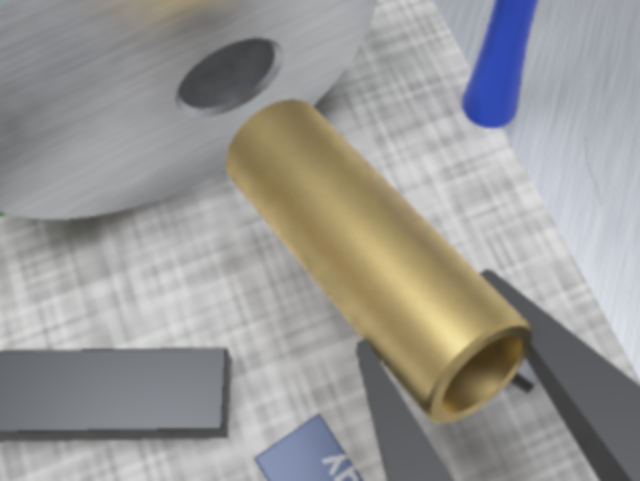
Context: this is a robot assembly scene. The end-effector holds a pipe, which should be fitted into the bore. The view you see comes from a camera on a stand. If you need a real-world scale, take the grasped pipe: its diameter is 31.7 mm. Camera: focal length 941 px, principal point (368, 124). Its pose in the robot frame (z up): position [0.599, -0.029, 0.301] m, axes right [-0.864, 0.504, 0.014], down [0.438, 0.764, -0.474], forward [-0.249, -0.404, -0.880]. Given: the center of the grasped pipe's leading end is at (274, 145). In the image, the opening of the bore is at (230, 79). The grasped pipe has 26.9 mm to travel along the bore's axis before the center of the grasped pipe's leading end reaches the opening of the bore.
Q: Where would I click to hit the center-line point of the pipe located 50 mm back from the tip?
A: (374, 255)

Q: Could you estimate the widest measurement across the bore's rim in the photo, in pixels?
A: 106 px

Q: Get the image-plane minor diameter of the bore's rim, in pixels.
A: 54 px

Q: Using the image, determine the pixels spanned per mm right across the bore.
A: 3.3

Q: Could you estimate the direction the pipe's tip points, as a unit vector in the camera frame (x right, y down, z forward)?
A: [-0.57, -0.55, 0.60]

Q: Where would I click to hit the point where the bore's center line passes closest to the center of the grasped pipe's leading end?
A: (272, 148)

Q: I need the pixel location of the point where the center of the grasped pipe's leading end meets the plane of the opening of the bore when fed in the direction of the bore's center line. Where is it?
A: (232, 76)

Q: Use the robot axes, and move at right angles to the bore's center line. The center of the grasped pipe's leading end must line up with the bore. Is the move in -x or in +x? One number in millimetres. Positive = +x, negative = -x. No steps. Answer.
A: 1

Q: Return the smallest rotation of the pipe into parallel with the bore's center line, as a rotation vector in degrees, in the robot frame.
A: [-16, 0, -6]

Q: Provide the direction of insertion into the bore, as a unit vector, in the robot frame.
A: [0.00, -1.00, 0.00]

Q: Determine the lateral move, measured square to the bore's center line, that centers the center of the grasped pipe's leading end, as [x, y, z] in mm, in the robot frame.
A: [0.8, 0.0, -1.0]

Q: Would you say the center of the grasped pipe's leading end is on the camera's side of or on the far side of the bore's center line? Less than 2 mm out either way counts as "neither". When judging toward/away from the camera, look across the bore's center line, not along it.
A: neither

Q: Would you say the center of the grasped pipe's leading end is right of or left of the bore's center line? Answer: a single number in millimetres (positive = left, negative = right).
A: -1

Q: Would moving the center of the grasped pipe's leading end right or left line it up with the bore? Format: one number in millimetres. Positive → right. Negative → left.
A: -1

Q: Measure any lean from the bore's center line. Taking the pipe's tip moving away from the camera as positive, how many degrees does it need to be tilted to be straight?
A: -15°

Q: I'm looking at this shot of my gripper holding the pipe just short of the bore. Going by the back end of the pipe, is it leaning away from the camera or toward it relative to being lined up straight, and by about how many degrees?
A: Toward the camera, 15°

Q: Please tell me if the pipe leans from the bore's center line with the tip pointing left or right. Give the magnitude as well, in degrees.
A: Left, 9 degrees

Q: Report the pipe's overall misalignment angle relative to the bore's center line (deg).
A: 17 degrees
